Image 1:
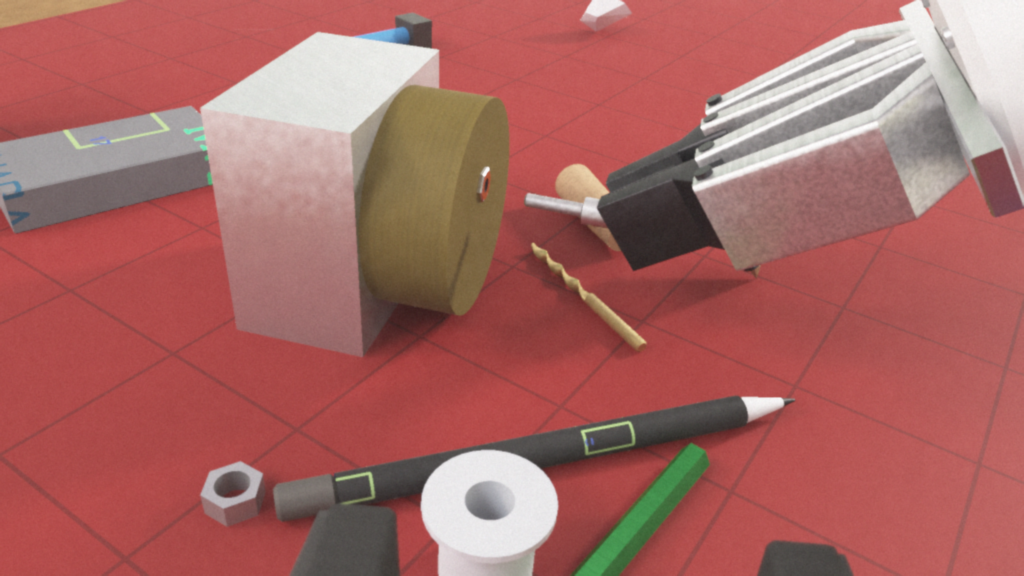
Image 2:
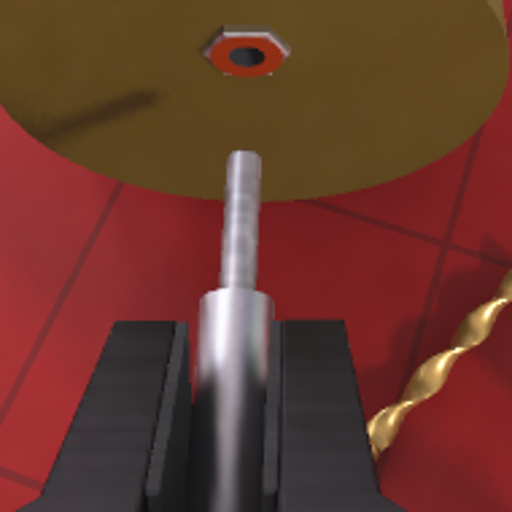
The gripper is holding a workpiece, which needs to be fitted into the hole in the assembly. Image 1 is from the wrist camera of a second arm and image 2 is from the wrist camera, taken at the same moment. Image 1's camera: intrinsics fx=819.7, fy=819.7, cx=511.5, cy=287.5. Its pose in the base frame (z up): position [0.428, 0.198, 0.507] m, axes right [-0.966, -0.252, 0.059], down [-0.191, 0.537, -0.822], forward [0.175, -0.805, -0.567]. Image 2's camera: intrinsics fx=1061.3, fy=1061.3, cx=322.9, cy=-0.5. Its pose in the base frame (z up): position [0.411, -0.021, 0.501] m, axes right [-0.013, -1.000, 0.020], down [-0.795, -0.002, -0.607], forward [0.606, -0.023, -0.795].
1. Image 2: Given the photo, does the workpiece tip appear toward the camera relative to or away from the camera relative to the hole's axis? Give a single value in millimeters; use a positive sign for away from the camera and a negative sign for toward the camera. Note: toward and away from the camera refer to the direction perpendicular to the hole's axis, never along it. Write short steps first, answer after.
Image 2: tip at (244, 155), hole at (246, 56)
Image 1: tip at (525, 199), hole at (486, 185)
Let g be the gap along the axis, d the offset away from image 2's camera, and s the offset to the right in image 2
s ≈ 0.2 mm
In image 2 it looks 11.5 mm out along the axis: 0.83 g + 0.56 d = 11.5
In image 1 it looks 2.2 mm across the axis (down is positive): 0.91 d - 0.42 s = 2.2
Solving: g = 12.2 mm, d = 2.5 mm
So: +2.5
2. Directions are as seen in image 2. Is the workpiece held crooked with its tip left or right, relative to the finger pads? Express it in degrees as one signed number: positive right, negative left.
+1
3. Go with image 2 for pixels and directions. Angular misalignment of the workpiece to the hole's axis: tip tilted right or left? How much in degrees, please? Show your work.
Tip at (244, 155)
30 mm back along its center line: (231, 418)
If it were straight, that would be at (234, 418)
The difference has a component of 3.8 px left
At about 9.98 px/mm, that's 3.8 / 9.98 = 0.4 mm
Its back end leans asin(0.4 / 30) = 1° that way, so its tip points right
So: 1° right
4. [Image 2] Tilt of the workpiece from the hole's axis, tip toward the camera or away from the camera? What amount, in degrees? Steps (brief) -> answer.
If it were straight, the workpiece would be seen about 61° from end-on
It's seen about 61° from end-on
Its back end leans 61 - 61 = 0°
So: 0°
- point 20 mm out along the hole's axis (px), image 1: (551, 196)
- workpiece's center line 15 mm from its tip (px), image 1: (574, 208)
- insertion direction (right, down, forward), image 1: [-0.97, -0.19, 0.18]
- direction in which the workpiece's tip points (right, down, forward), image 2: [0.00, -0.80, 0.61]
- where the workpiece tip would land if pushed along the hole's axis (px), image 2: (247, 68)
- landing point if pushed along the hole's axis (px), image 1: (485, 192)
